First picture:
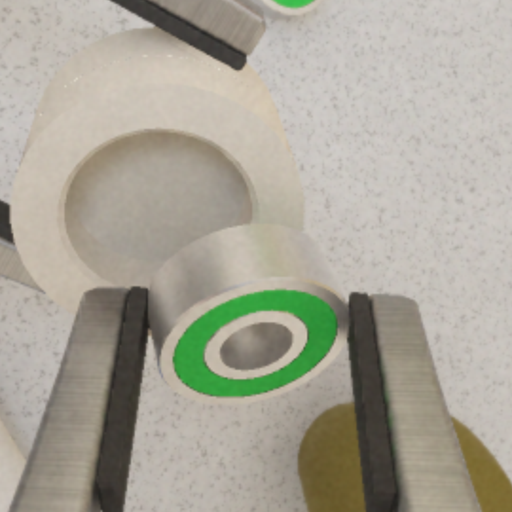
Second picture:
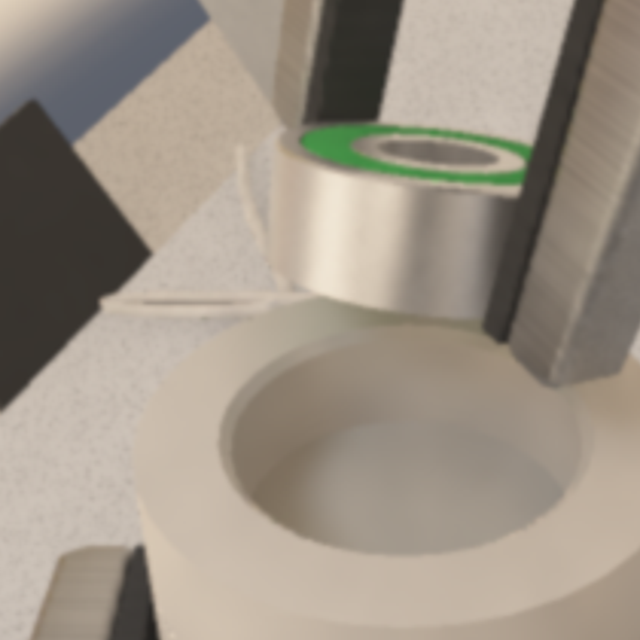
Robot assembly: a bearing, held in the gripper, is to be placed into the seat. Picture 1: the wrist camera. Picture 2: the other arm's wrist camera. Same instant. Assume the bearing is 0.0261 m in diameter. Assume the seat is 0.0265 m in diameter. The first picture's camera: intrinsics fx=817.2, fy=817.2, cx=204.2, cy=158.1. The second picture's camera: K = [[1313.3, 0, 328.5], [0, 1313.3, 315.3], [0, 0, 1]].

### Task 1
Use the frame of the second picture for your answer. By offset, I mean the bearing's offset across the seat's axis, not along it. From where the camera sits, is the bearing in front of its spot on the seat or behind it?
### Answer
behind
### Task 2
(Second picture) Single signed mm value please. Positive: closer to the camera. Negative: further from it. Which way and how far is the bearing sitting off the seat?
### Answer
-13.5
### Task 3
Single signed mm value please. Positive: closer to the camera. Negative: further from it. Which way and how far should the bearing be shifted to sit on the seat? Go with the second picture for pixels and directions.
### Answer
13.5
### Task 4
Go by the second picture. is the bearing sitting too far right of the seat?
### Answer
yes
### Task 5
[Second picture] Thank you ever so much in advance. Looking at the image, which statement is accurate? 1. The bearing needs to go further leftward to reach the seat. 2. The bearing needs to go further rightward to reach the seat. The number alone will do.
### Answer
1
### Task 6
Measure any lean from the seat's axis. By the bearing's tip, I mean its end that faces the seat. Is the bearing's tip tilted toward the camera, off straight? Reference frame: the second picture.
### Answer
Yes.
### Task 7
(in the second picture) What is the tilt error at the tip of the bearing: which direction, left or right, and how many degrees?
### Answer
Left, 7.3°
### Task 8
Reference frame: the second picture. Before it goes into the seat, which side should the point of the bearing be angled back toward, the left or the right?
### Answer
It should be angled back toward the right.
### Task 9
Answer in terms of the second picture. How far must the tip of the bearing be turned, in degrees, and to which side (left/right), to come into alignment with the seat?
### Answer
7.3 degrees, right
